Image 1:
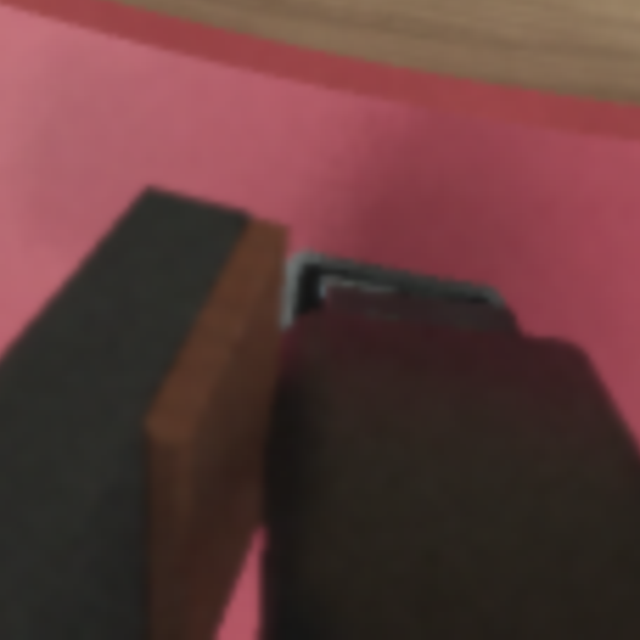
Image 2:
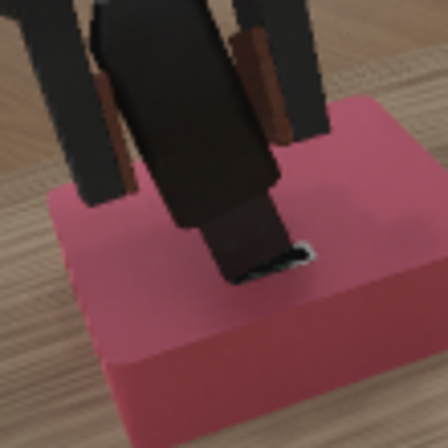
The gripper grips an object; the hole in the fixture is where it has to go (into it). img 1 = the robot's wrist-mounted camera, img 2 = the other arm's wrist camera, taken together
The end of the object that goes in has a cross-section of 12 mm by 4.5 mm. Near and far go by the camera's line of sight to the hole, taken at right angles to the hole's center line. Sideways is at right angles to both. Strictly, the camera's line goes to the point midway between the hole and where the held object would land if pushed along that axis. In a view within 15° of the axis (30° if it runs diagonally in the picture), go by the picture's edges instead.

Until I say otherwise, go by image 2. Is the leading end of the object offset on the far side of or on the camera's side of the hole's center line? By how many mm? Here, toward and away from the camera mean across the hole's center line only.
camera's side, 0.3 mm
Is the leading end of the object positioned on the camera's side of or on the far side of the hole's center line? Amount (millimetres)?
camera's side, 0.3 mm
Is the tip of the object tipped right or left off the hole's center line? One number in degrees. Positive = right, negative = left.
11
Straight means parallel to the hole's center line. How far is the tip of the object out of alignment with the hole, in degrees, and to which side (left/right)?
11 degrees, right
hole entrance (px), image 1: (390,314)
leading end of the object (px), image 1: (414,324)
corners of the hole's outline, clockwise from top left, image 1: (300,260), (493,297), (481,366), (289,328)
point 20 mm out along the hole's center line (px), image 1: (340,418)
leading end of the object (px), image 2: (257,260)
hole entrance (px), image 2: (269,264)
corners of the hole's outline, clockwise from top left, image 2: (227,269), (302,244), (312,258), (235,283)
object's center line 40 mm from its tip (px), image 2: (153,37)
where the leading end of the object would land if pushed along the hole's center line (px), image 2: (259,267)
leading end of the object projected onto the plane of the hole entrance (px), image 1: (417,319)
